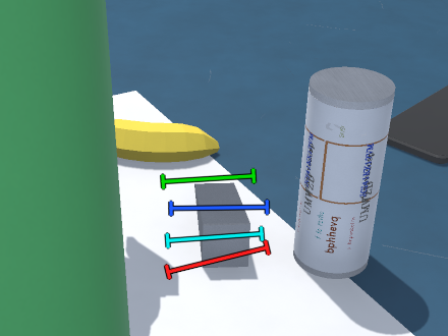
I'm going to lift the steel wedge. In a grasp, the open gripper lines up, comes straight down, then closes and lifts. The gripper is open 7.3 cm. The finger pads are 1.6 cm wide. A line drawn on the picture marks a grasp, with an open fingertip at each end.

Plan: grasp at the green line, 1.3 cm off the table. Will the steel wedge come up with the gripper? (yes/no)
no
